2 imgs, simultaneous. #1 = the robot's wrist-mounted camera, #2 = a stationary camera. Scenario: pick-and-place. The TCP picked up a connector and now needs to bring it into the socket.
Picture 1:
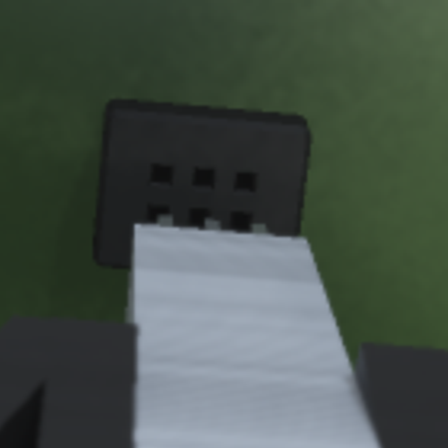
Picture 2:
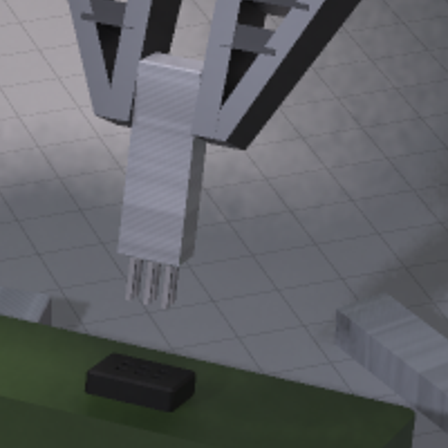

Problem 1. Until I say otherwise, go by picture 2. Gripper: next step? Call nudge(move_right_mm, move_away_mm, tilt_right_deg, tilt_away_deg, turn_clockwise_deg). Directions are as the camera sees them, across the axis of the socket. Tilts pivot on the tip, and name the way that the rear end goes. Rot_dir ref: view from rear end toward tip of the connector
nudge(0.0, 0.0, 0, 0, 0)
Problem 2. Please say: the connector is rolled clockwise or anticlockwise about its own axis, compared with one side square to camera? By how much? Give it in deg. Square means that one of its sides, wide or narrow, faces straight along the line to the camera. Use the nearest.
Clockwise, 18°
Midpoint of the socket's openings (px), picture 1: x=201, y=199
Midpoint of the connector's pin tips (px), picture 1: x=208, y=248
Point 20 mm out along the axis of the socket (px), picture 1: x=219, y=315
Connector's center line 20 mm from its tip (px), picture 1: x=230, y=393
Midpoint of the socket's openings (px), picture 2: x=142, y=370
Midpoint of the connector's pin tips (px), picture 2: x=150, y=301
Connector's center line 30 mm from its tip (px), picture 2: x=174, y=84
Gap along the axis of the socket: 10 mm
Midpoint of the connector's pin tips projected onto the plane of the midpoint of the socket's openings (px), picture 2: x=142, y=370
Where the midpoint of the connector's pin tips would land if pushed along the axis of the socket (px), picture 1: x=201, y=199
